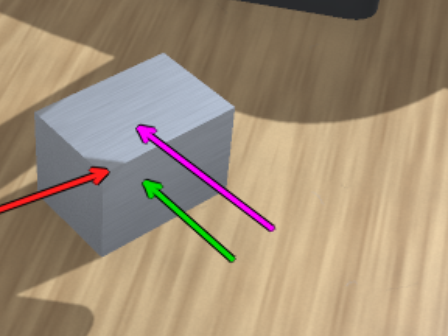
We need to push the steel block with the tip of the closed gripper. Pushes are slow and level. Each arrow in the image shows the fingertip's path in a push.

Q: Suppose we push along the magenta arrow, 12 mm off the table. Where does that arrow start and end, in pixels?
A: From (271, 228) to (139, 128)

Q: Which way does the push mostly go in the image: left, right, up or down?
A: left

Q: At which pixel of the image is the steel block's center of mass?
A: (133, 152)

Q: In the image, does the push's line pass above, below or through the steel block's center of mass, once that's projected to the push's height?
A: Above it

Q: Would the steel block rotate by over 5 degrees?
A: Yes
